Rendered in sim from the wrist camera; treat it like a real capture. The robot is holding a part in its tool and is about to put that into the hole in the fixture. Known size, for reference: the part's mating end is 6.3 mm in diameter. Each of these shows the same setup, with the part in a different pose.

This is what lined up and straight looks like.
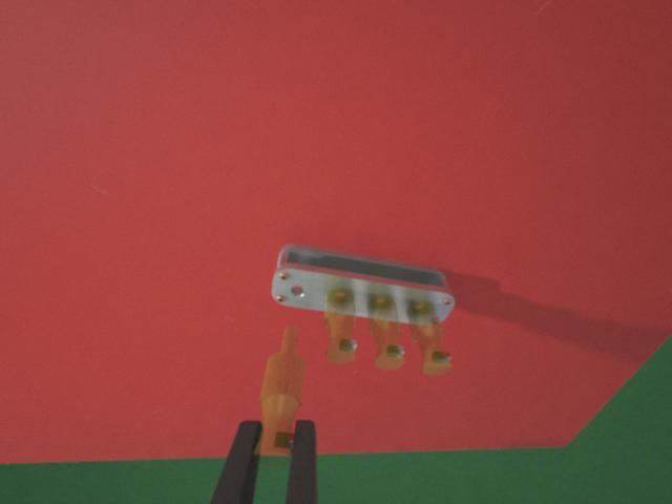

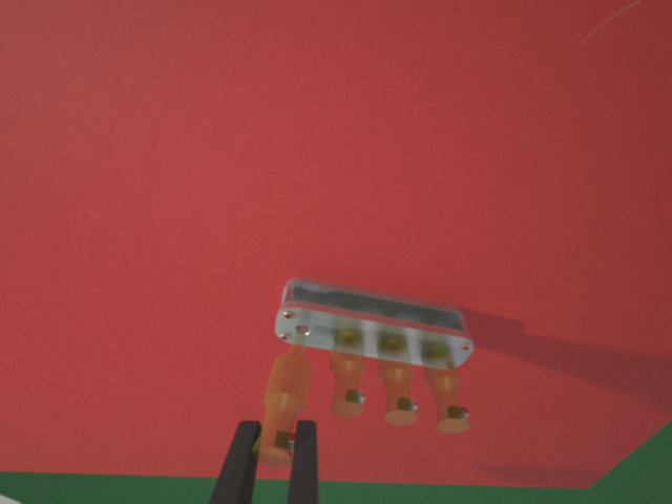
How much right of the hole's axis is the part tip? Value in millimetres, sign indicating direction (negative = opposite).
-0.6
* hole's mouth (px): (302, 329)

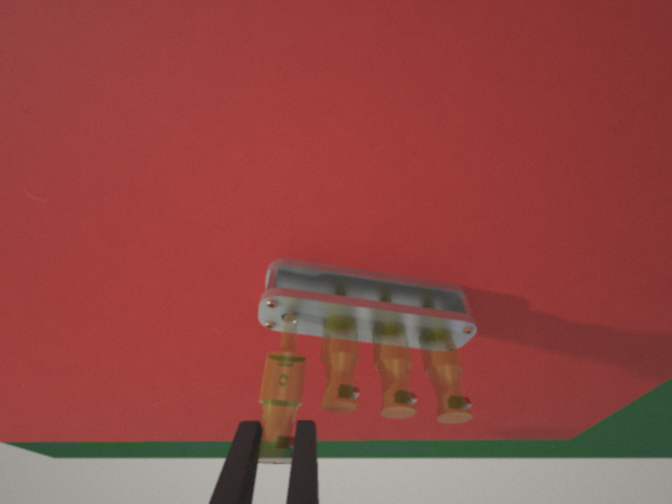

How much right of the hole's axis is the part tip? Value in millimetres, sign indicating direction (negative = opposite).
+1.1
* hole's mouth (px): (289, 318)

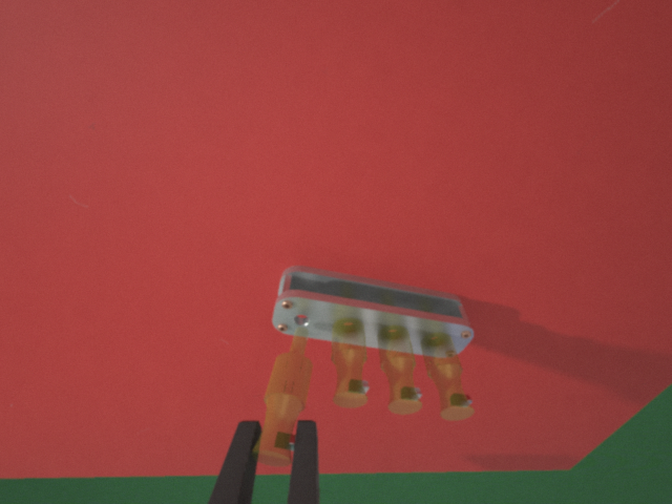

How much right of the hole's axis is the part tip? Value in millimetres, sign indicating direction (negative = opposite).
+1.0
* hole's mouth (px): (301, 320)

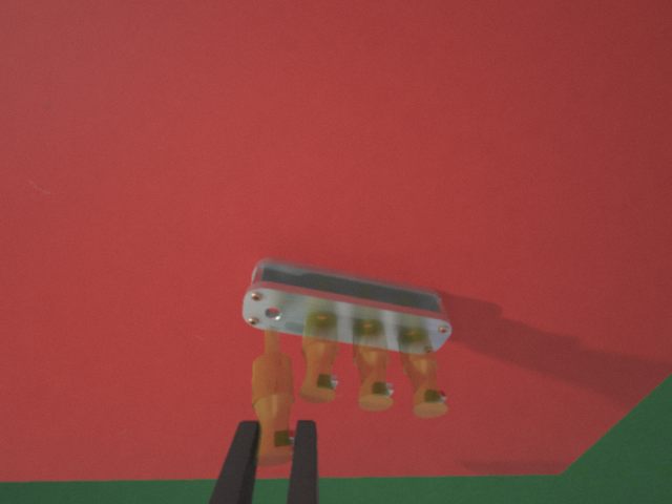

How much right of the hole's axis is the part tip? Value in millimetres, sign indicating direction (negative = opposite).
+1.2
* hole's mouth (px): (272, 313)

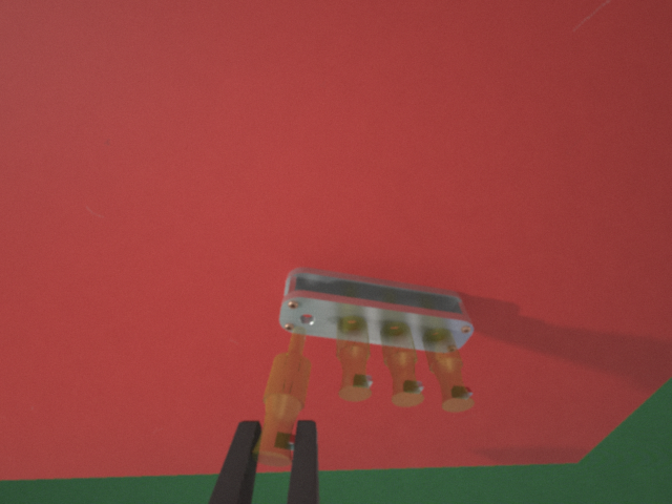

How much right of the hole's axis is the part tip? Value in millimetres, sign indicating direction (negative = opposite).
-2.7
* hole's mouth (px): (307, 319)

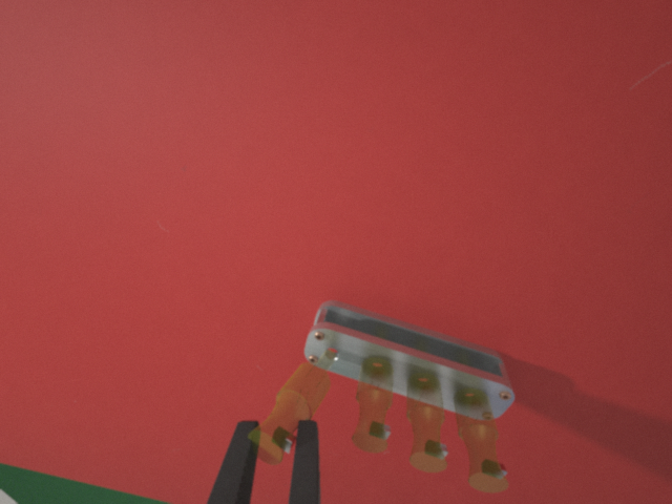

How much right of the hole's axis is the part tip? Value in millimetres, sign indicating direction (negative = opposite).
-0.5
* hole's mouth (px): (331, 354)

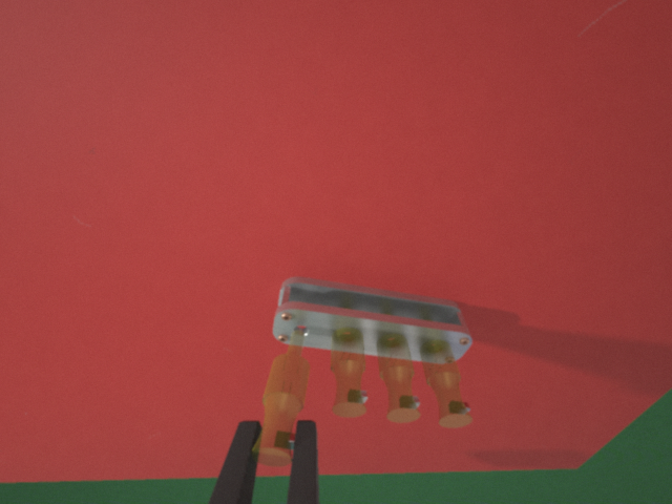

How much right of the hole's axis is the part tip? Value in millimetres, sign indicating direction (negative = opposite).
-1.0
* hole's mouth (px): (301, 330)
